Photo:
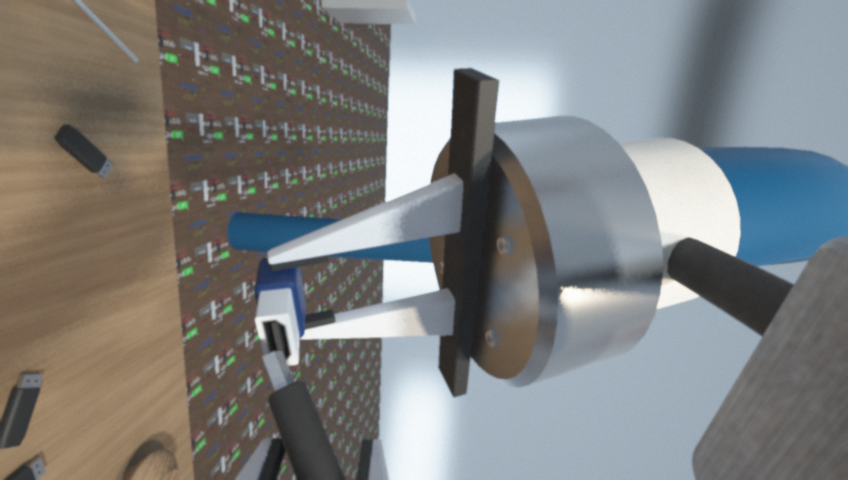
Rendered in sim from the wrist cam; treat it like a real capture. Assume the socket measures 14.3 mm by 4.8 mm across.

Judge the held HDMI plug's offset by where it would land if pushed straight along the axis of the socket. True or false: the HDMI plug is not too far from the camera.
False
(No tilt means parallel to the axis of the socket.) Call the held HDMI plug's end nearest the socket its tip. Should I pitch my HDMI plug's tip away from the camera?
Yes.
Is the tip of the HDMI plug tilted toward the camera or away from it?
toward
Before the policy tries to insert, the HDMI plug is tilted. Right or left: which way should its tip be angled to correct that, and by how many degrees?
Right, 24 degrees
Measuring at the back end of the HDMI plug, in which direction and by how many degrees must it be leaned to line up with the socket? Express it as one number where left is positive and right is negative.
+24°
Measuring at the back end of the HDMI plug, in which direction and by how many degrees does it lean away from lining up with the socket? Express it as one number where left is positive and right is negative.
-24°
